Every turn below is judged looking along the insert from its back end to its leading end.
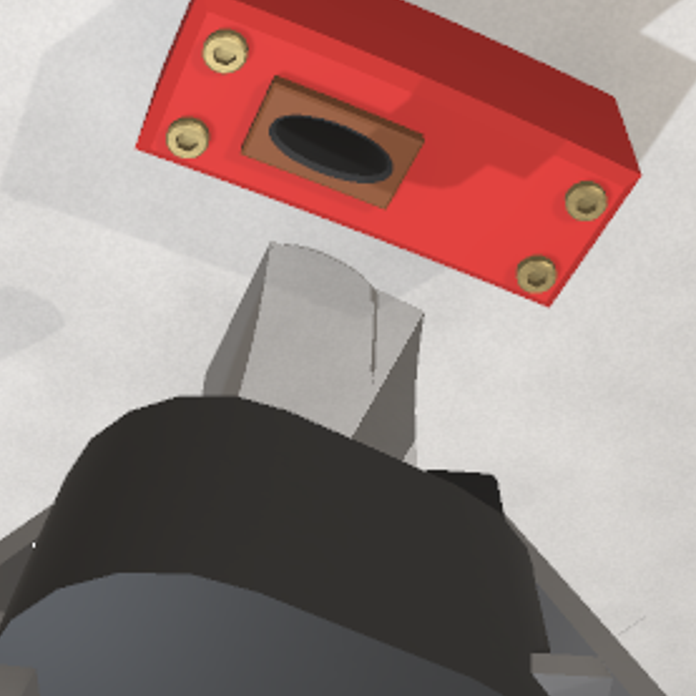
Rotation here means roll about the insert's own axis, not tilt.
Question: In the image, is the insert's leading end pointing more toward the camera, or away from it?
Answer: away

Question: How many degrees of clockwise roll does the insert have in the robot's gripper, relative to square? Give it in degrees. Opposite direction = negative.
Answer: 22.5

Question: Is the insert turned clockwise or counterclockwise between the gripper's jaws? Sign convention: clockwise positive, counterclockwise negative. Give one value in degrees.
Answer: 22.5
